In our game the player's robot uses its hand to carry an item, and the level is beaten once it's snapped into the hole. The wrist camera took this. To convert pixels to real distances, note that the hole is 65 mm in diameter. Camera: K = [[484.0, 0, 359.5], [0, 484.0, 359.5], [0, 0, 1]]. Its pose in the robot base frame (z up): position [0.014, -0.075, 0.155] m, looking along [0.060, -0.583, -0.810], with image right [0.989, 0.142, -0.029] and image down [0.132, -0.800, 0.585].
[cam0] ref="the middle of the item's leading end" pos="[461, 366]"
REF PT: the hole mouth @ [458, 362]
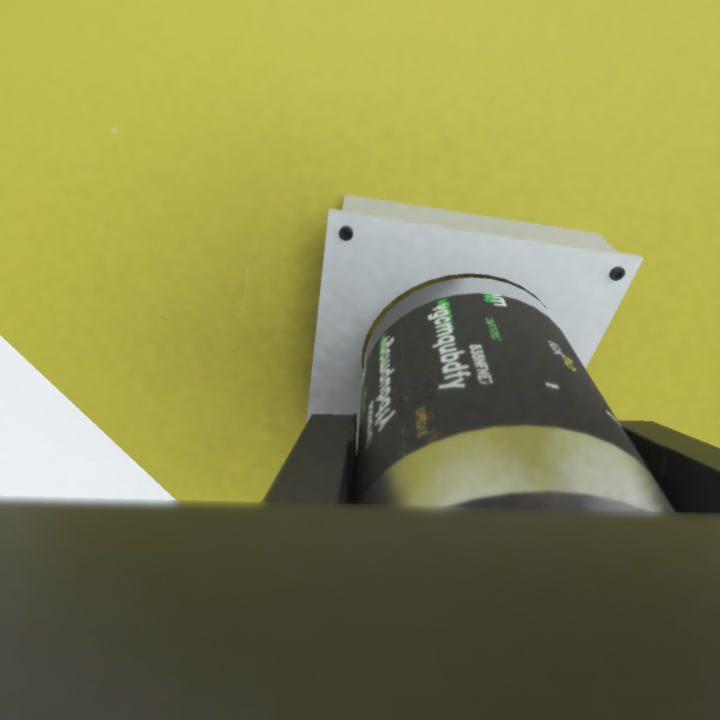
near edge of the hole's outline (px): [438, 277]
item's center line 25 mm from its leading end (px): [472, 414]
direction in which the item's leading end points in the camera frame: [0.05, -0.53, 0.84]
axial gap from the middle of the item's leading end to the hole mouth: 5.4 mm
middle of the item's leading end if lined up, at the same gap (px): [460, 371]
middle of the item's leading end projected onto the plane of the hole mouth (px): [458, 356]
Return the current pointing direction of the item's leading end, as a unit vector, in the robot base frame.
[0.03, -0.06, -1.00]
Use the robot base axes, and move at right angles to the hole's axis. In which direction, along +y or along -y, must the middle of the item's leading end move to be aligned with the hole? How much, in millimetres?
2.3 mm -y
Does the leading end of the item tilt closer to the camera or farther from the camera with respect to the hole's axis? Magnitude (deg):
3.7° farther
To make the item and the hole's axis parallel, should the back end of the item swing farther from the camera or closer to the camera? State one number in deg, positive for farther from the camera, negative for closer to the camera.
+3.7
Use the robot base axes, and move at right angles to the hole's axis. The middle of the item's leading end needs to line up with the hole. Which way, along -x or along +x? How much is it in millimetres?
0.4 mm +x
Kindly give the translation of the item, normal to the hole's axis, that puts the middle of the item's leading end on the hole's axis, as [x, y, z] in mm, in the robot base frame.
[0.4, -2.3, 0.0]
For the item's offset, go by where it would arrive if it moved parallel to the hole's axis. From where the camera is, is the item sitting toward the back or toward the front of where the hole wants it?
front
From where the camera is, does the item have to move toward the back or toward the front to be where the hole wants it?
back
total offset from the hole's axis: 2.3 mm
